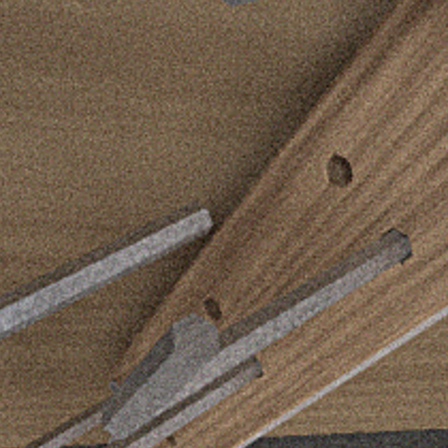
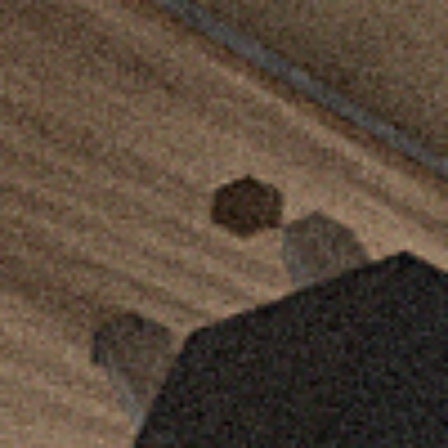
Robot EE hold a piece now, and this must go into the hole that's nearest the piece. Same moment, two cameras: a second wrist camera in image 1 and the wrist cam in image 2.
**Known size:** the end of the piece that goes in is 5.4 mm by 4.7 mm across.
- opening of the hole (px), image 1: [337, 171]
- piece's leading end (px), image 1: [203, 215]
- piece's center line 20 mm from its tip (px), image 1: [91, 271]
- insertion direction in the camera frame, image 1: [0.72, -0.38, 0.58]
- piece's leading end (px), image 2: [315, 241]
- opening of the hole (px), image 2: [247, 206]
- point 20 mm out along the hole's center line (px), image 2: [308, 280]
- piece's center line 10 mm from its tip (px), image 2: [332, 270]
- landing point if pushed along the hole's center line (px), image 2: [233, 148]
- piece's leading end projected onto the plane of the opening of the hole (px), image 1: [311, 167]
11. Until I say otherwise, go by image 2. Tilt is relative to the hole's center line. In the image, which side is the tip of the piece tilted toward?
Right
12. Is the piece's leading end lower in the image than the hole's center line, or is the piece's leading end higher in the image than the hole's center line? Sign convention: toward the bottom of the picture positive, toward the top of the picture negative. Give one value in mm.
-5.8
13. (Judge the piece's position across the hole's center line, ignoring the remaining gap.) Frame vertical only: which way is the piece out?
Toward the top
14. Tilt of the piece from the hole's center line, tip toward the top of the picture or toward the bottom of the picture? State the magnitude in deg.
9° down
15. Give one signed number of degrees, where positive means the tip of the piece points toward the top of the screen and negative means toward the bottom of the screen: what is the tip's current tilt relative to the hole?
-9
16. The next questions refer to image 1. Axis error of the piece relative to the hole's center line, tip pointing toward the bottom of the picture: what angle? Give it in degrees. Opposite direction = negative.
-2
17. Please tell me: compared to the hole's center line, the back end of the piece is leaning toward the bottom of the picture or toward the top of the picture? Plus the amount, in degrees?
2° down
